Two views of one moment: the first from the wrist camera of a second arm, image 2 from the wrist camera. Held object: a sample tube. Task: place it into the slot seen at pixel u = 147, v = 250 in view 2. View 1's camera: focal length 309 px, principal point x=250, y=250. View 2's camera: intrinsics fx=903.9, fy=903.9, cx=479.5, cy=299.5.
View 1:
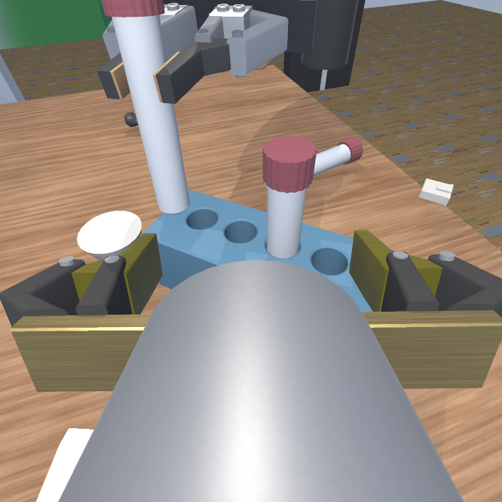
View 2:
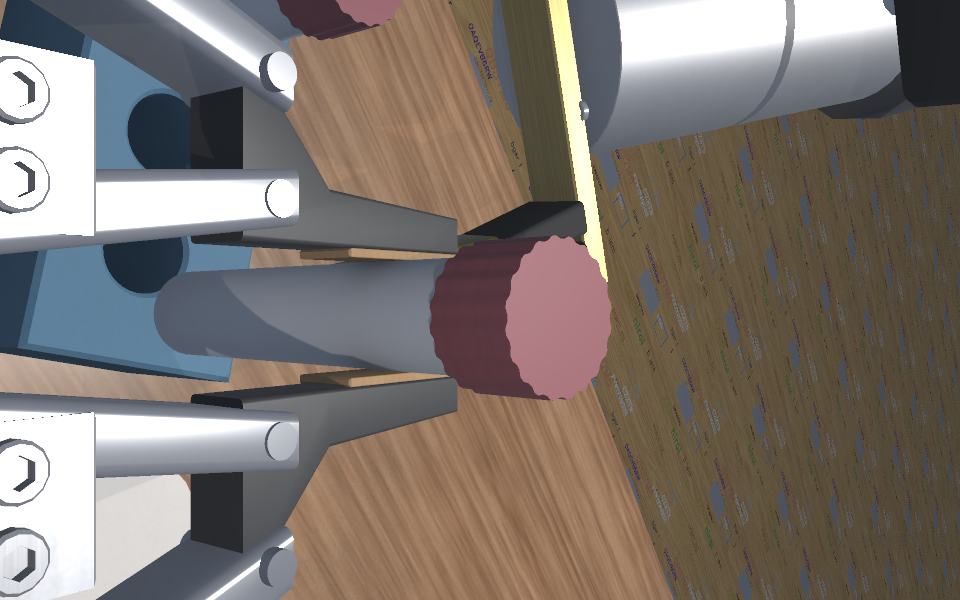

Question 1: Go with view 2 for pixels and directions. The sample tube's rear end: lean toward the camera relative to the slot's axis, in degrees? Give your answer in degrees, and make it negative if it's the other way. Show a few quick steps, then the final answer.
Tip at x=191, y=313
50 mm back along its center line: x=345, y=315
If it were straight, that would be at x=366, y=315
The difference has a component of 20.5 px toward the camera
At about 4.72 px/mm, that's 20.5 / 4.72 = 4.3 mm
Its rear end leans asin(4.3 / 50) = 5° that way, so its tip points away from the camera
=> 5

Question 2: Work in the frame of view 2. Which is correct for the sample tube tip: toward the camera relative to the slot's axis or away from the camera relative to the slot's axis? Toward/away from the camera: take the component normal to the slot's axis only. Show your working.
View 2: tip at x=191, y=313, slot at x=147, y=250
View 1: tip at x=174, y=206, slot at x=201, y=217
Let g be the gap along the axis, d the offset away from view 2's camera, and s the offset downward in view 2
s ≈ 12.6 mm
In view 2 it looks 7.0 mm out along the axis: 0.5 g + 0.86 d - 0.06 s = 7.0
In view 1 it looks 8.4 mm out along the axis: 0.76 g - 0.58 d + 0.28 s = 8.4
Solving: g = 9.2 mm, d = 3.7 mm
=> Away

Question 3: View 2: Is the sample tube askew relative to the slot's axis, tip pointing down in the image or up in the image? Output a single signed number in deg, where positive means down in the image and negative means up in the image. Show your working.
Tip at x=191, y=313
50 mm back along its center line: x=345, y=315
If it were straight, that would be at x=366, y=315
The difference has a component of 1.9 px up in the image
At about 6.3 px/mm, that's 1.9 / 6.3 = 0.3 mm
Its rear end leans asin(0.3 / 50) = 0° that way
=> 0

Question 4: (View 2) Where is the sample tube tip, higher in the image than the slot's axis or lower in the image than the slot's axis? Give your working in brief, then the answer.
Tip at x=191, y=313, slot at x=147, y=250
Gap along the axis ≈ 9.2 mm
Pushed straight in, it lands at x=165, y=312
Its miss has a component of 62.9 px down in the image
Scale that way ≈ 4.99 px/mm
Offset = 62.9 / 4.99 = 12.6 mm
=> Lower

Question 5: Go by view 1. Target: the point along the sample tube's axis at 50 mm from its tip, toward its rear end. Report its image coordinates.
x=154, y=106

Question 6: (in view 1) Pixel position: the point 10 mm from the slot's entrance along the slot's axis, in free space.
x=199, y=203

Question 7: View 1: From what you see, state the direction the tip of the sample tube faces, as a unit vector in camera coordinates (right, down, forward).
[0.00, 0.74, 0.68]

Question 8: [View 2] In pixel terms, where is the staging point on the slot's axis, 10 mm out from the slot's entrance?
x=174, y=248

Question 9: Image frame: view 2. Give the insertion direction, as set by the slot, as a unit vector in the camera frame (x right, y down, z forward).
[-0.77, 0.00, 0.64]

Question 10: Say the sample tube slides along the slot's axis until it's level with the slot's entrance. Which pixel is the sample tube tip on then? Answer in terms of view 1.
x=178, y=219
